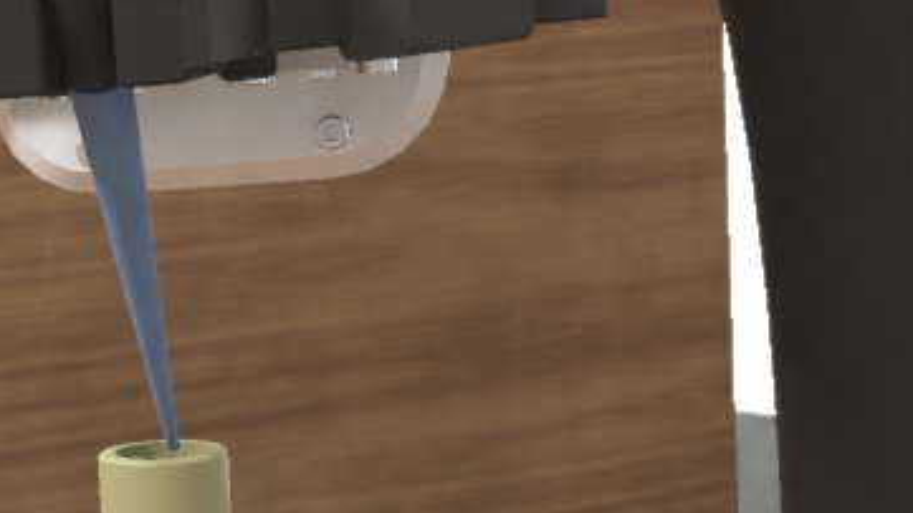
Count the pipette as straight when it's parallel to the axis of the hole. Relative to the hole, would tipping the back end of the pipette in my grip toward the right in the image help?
Yes

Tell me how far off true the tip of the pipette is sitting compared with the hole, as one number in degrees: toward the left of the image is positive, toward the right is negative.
-6°

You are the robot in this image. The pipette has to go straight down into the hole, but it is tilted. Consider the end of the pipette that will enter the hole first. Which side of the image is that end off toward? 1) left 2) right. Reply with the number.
2

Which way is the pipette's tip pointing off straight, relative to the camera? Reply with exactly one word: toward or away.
away

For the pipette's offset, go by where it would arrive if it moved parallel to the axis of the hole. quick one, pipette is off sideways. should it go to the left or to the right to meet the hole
to the left
